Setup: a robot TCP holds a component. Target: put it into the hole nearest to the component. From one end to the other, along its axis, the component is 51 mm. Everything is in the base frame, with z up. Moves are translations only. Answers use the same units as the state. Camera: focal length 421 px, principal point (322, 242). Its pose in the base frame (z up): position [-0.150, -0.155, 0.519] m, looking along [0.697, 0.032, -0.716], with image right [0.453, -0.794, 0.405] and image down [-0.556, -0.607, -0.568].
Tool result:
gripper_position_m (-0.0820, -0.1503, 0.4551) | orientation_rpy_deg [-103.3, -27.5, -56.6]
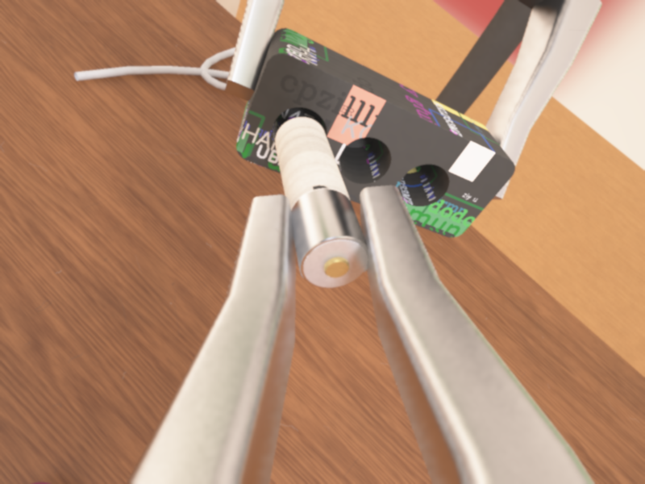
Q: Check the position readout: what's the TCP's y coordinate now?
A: -0.1503 m
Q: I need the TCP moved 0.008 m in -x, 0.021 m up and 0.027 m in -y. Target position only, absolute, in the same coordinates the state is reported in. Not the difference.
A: (-0.0900, -0.1773, 0.4761)
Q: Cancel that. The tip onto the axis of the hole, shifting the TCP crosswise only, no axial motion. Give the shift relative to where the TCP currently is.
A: (-0.0001, -0.0008, -0.0022)
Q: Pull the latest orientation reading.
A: [-103.3, -27.5, -56.6]
